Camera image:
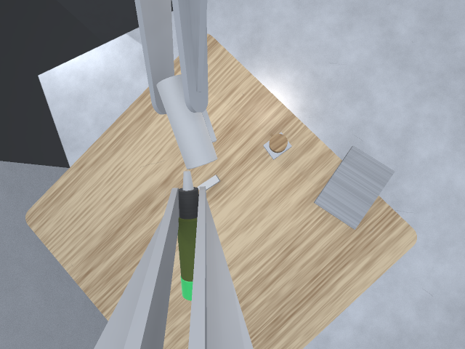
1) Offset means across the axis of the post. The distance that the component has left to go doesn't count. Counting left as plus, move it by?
7 mm
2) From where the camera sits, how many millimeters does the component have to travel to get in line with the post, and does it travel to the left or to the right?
7 mm, to the left
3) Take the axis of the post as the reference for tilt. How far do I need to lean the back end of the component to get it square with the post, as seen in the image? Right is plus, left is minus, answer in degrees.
15.7°
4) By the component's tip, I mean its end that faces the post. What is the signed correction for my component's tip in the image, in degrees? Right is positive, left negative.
-15.7°
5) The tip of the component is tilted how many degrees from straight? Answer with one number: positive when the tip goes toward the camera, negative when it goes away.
+5.4°
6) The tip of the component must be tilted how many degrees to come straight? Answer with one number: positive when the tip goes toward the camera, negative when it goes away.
-5.4°
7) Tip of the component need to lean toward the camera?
No
